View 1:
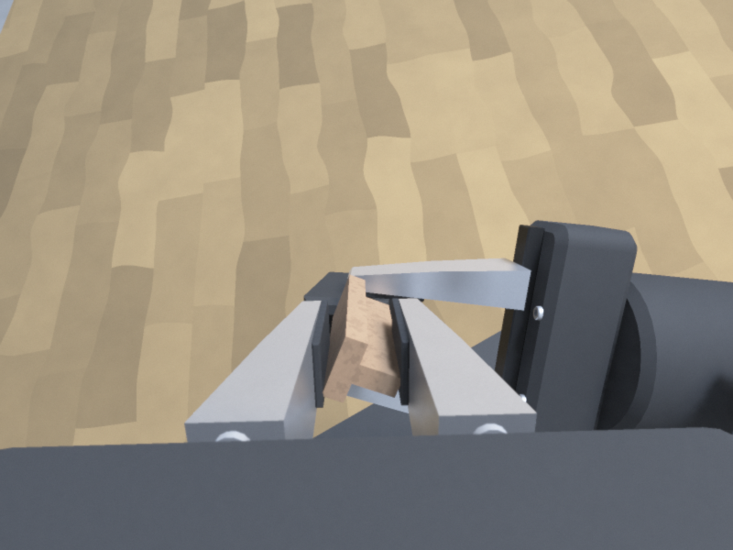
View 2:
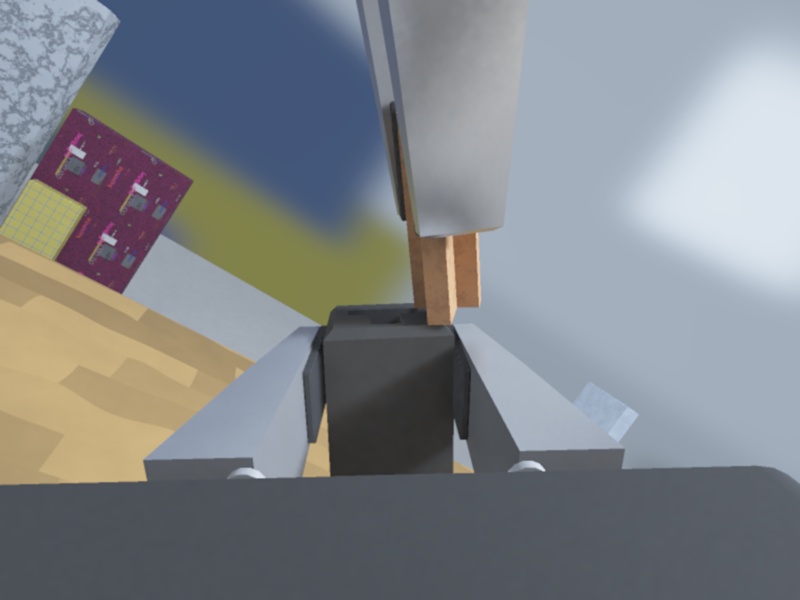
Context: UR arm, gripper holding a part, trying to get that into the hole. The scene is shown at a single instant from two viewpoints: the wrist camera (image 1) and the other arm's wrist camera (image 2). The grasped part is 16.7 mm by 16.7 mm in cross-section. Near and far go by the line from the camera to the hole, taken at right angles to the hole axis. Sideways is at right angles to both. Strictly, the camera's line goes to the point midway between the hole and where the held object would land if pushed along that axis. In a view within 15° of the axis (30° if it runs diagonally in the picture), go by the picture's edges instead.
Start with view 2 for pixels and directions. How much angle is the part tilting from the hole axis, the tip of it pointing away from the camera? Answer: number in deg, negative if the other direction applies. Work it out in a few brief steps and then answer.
Tip at (444, 311)
10 mm back along its center line: (441, 273)
If it were straight, that would be at (444, 272)
The difference has a component of 0.9 px toward the camera
At about 0.61 px/mm, that's 0.9 / 0.61 = 1.5 mm
Its back end leans asin(1.5 / 10) = 9° that way, so its tip points away from the camera
=> +9
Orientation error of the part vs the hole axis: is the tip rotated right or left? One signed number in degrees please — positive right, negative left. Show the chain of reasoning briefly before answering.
Tip at (444, 311)
10 mm back along its center line: (441, 273)
If it were straight, that would be at (444, 272)
The difference has a component of 3.1 px left
At about 4.1 px/mm, that's 3.1 / 4.1 = 0.8 mm
Its back end leans asin(0.8 / 10) = 5° that way, so its tip points right
=> +5
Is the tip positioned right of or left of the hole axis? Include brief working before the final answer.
Tip at (444, 311), hole at (384, 314)
Gap along the axis ≈ 1.6 mm
Pushed straight in, it lands at (444, 317)
Its miss has a component of 60.3 px right
Scale that way ≈ 3.91 px/mm
Offset = 60.3 / 3.91 = 15.4 mm
=> right
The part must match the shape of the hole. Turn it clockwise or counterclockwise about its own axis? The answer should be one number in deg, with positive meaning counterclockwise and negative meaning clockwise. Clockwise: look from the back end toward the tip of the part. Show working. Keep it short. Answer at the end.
Across its tip, its midline runs from (412, 311) to (478, 311)
Matched to the hole, that would run from (411, 316) to (477, 307)
So it's rolled about 20° clockwise
=> +20
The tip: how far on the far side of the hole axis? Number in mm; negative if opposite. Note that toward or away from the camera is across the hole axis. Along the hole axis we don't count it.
-4.0
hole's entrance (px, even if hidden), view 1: (346, 341)
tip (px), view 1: (363, 304)
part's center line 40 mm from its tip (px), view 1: (365, 360)
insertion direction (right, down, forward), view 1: [0.11, -0.20, 0.97]
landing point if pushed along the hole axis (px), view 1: (364, 302)
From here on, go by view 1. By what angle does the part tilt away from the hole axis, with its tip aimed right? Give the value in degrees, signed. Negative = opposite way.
-9
